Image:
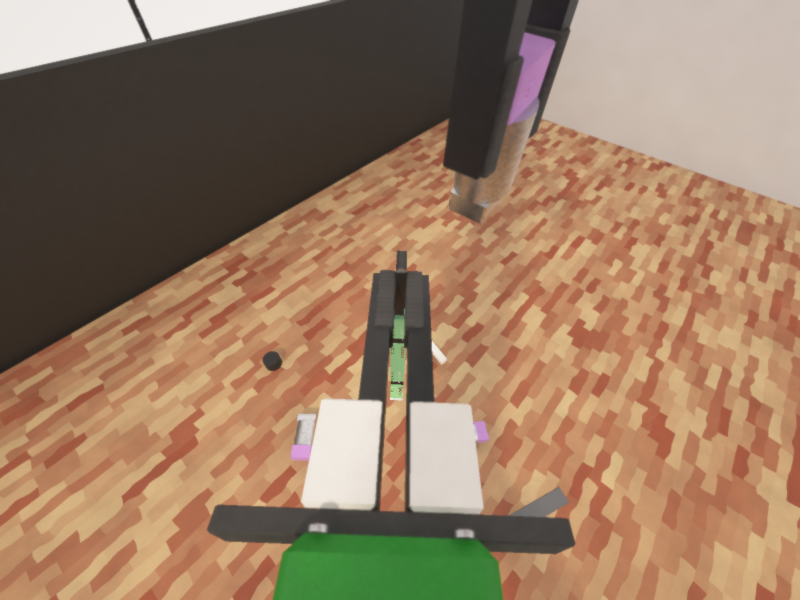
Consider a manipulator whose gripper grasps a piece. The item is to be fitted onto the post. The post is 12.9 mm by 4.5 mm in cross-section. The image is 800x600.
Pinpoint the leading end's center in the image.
[478, 200]
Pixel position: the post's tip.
[401, 259]
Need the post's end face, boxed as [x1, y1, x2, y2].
[398, 250, 404, 268]
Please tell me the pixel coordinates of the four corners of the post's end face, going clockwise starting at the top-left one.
[399, 250], [404, 250], [404, 268], [398, 268]
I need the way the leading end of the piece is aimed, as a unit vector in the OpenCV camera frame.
[-0.01, 0.54, 0.84]
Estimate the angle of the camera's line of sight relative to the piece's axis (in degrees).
50 deg
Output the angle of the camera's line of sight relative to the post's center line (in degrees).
45 deg
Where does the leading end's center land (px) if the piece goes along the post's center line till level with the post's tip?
[469, 238]
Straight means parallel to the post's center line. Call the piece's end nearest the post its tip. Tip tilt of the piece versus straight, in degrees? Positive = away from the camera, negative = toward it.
+6°
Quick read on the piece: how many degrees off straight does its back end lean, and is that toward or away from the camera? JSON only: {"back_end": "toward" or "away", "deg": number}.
{"back_end": "toward", "deg": 6}
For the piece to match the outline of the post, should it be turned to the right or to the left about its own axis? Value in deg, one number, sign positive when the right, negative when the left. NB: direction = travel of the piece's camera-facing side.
33
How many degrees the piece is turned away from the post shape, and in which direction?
33° clockwise
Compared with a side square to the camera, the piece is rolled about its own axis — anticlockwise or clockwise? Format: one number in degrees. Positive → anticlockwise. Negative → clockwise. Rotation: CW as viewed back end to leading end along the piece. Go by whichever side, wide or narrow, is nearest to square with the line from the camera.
-18
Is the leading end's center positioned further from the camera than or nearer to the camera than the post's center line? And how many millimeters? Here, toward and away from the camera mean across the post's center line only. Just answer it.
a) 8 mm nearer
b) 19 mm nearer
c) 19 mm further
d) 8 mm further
c
